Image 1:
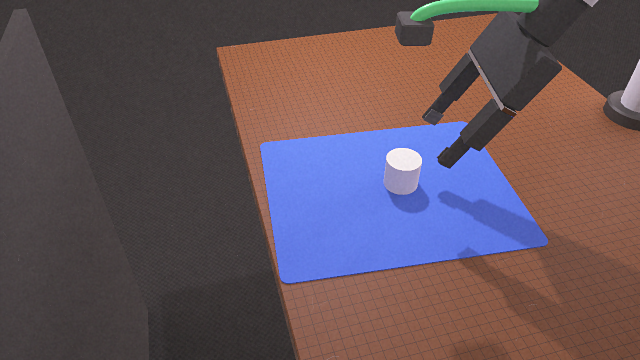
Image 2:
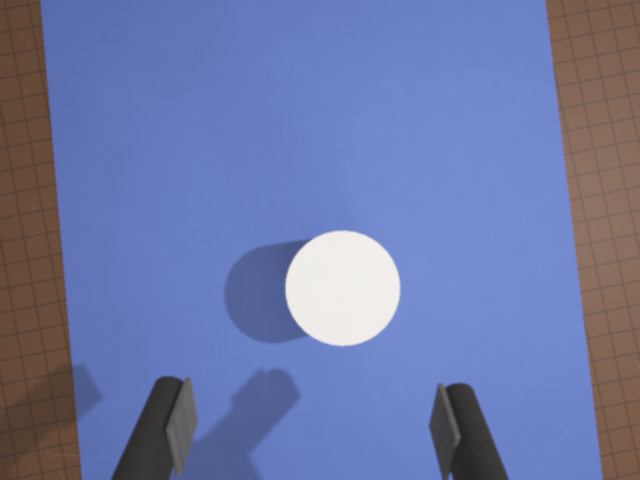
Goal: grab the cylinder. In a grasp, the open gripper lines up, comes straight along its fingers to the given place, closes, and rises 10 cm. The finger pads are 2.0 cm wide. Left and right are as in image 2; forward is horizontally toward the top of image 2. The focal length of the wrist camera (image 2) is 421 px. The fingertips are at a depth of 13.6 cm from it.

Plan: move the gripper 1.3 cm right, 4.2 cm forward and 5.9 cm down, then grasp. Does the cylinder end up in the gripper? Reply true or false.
true
